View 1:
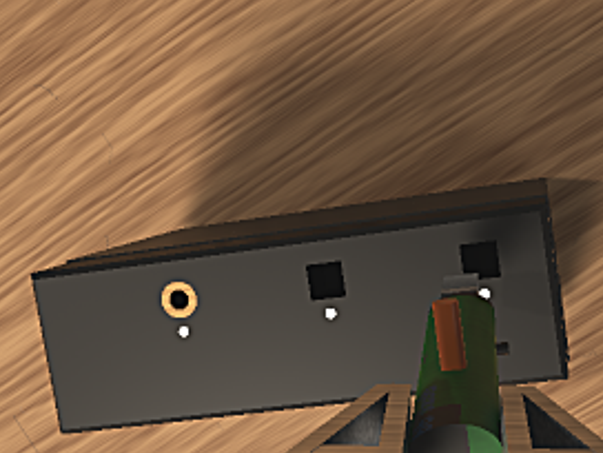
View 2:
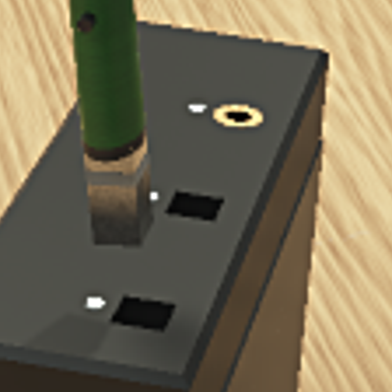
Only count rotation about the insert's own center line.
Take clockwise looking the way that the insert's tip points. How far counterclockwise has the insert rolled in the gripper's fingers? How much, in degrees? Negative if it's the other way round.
8
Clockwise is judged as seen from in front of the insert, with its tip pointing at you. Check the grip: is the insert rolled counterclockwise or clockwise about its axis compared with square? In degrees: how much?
Clockwise, 8 degrees
